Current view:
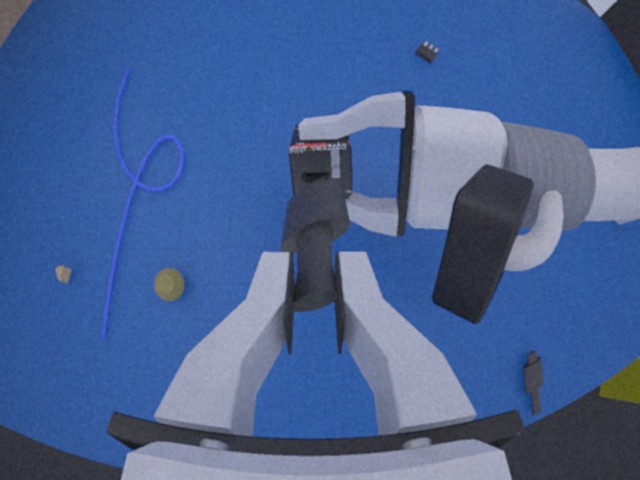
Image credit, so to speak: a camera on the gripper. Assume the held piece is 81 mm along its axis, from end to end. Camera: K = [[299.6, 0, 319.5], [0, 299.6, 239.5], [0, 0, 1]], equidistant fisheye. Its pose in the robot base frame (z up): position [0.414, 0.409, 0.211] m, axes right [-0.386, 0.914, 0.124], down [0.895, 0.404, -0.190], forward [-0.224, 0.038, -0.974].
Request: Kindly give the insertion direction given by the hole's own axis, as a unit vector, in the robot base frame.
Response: [-0.70, -0.22, -0.68]

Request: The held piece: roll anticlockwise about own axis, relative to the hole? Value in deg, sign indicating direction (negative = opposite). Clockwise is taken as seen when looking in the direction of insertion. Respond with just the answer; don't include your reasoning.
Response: 24

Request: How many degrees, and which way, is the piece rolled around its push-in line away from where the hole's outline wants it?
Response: 24° counterclockwise.

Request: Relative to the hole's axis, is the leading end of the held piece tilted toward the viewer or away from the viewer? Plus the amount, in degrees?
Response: 0 deg

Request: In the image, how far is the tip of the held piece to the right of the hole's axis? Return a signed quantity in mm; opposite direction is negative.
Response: -0.8

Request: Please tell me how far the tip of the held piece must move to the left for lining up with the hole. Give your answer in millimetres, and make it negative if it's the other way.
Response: -0.8

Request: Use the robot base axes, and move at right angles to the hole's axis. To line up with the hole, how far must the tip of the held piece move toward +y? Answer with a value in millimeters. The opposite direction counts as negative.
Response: 1.6

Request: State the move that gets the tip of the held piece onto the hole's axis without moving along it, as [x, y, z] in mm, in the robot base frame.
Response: [1.3, 1.6, -1.9]

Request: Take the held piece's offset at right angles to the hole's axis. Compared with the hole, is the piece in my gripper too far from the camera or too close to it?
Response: It's too close to the camera.

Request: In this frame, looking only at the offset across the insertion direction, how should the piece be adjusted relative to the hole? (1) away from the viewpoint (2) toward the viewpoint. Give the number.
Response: 1
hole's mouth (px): (315, 178)
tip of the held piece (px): (314, 185)
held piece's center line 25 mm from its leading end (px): (314, 209)
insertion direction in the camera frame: [-0.02, -0.58, 0.81]
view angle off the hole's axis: 24 deg
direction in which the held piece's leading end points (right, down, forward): [-0.02, -0.58, 0.81]
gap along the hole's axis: 16.2 mm
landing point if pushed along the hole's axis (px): (314, 173)
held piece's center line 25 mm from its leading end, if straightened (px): (314, 209)
